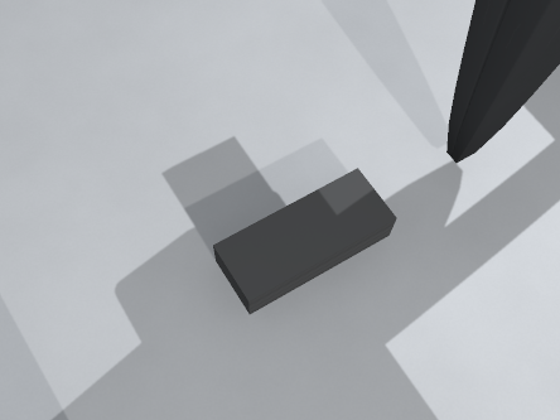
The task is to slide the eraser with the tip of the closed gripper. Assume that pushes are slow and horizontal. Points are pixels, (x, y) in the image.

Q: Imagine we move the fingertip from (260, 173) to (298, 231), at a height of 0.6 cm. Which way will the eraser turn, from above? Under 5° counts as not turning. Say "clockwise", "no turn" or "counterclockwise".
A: no turn
